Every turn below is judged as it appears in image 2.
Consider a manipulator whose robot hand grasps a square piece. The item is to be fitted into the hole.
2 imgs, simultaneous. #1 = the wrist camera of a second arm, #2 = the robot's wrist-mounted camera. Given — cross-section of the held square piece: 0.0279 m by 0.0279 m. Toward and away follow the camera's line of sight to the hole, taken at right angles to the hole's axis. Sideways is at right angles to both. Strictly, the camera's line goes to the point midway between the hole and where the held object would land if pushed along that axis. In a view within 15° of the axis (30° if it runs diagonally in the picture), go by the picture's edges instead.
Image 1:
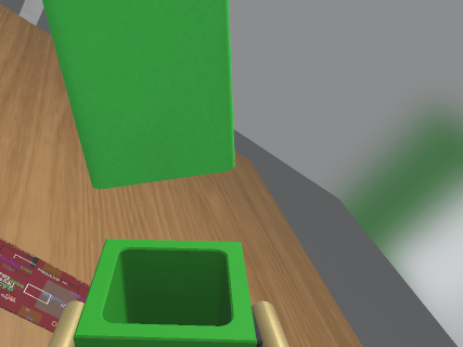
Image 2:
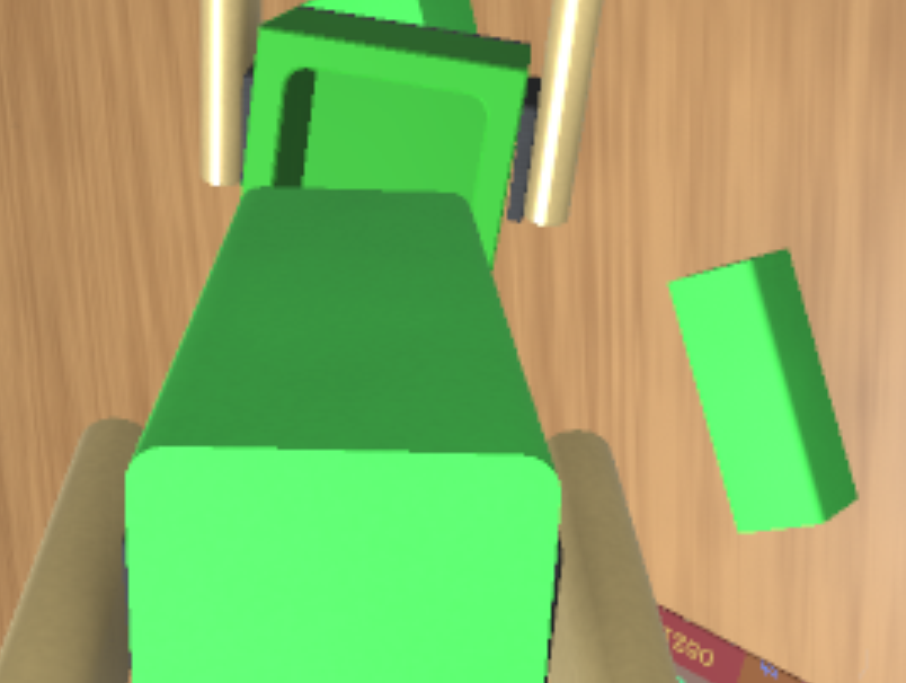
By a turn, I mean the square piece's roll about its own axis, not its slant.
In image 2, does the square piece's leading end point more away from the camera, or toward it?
away
